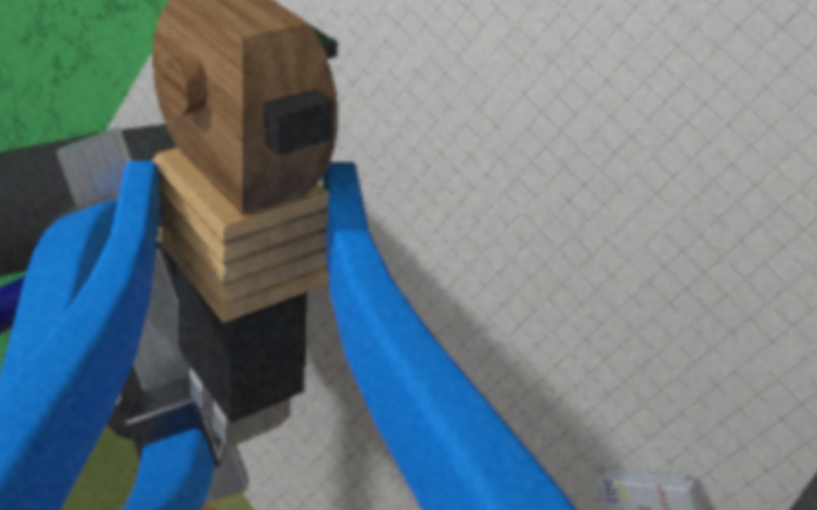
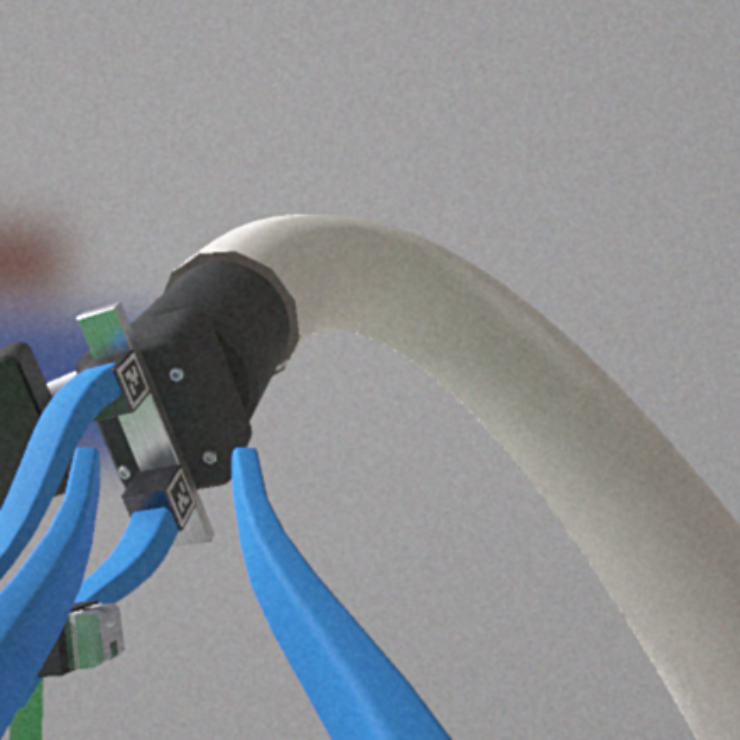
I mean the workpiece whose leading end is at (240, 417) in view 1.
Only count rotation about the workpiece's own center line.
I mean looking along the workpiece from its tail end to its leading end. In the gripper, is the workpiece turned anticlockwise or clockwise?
Anticlockwise
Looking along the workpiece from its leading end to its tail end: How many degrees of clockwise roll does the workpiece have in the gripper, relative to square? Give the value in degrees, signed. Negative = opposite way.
29
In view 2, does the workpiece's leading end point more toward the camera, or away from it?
Toward
